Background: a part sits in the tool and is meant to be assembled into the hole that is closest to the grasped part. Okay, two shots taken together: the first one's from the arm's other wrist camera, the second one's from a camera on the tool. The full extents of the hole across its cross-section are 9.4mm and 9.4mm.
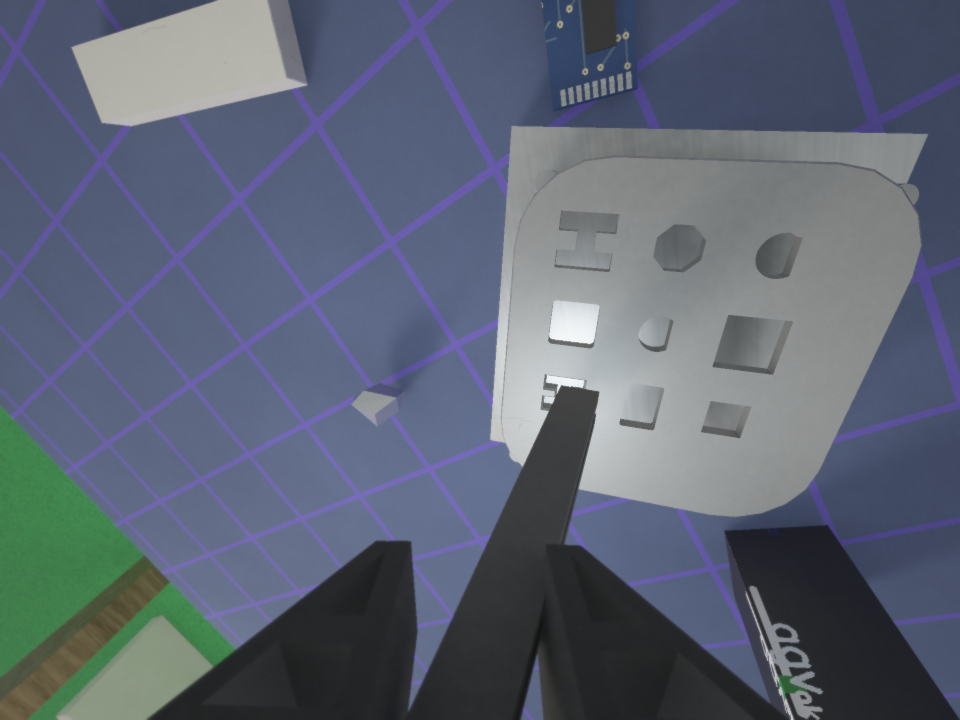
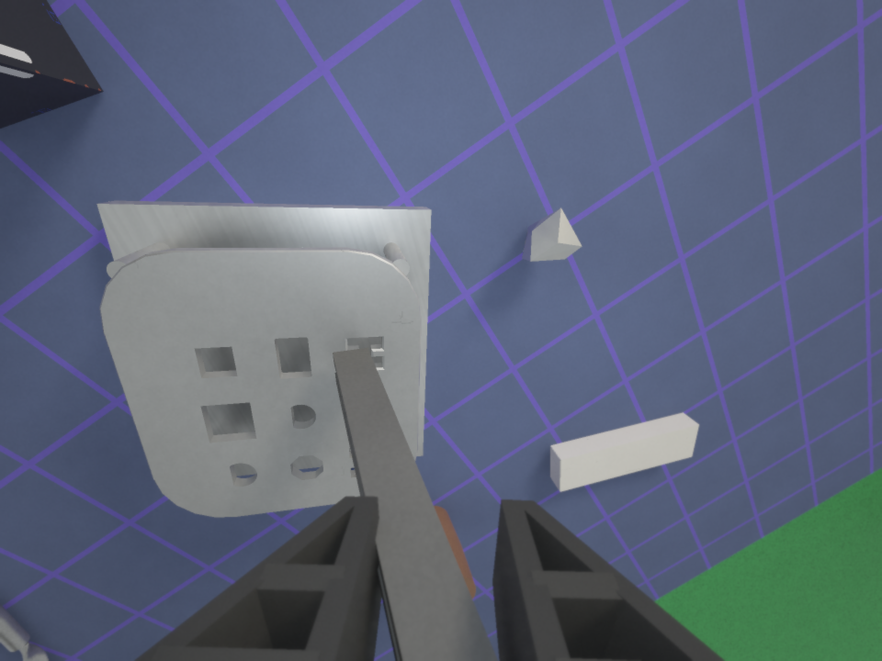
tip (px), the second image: x=351, y=364
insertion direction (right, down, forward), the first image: [0.25, -0.40, 0.88]
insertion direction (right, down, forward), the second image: [-0.20, -0.41, 0.89]
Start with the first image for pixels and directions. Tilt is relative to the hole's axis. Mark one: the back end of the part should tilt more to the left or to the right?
right
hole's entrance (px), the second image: x=365, y=354
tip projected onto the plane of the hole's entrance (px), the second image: x=351, y=357
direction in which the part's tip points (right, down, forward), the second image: [-0.32, -0.41, 0.85]
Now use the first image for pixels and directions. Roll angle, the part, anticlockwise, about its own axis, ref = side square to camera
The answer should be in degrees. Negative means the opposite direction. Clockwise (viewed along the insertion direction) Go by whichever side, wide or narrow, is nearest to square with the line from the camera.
10
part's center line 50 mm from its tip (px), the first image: x=523, y=561
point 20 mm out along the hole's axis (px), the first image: x=557, y=438
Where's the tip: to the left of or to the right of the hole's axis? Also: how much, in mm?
right, 3.8 mm
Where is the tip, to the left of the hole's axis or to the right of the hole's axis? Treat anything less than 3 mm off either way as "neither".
right
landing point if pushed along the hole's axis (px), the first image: x=578, y=395
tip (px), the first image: x=578, y=404
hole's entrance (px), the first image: x=563, y=395
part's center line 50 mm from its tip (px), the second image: x=397, y=514
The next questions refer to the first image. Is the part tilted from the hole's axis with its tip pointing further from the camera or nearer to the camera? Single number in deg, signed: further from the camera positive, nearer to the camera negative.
1
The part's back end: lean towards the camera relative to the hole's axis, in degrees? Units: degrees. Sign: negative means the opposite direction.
1
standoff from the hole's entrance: 4.6 mm
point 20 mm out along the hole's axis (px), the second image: x=369, y=393
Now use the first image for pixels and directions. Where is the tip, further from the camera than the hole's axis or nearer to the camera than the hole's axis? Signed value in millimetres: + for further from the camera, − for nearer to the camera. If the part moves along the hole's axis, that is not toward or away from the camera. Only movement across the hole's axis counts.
-0.3
